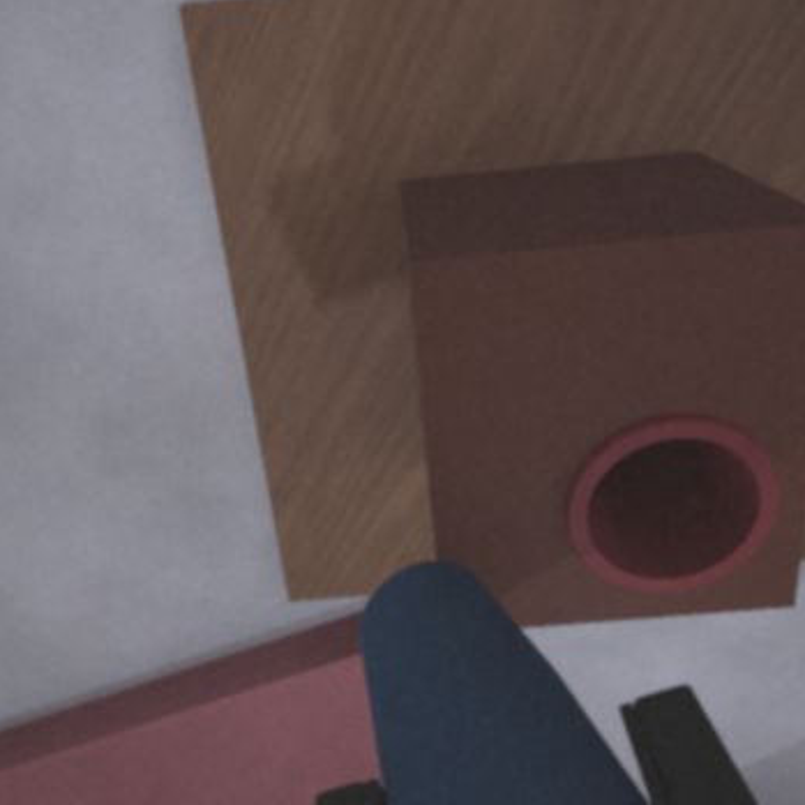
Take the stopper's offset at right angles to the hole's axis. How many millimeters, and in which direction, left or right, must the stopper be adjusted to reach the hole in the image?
42.2 mm, right

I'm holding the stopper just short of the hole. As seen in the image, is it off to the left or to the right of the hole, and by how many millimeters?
To the left, 42.2 mm

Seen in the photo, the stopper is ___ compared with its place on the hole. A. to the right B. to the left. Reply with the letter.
B

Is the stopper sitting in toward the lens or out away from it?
out

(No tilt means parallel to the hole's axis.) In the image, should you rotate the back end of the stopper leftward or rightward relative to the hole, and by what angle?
Leftward, 17°
